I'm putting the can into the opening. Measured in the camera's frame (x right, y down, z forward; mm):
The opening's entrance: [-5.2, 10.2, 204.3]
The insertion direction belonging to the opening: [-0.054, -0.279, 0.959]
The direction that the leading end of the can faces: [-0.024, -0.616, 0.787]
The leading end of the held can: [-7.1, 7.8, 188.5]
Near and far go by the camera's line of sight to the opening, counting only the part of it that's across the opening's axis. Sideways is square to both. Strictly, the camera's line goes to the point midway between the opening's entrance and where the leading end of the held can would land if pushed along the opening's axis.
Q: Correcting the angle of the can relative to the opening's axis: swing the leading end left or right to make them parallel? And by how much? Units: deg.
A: 3° left

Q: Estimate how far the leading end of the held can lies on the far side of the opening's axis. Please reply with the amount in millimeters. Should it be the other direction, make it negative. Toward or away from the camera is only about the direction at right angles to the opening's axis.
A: -6.9

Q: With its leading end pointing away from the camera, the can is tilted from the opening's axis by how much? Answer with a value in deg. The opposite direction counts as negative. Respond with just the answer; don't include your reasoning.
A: -22
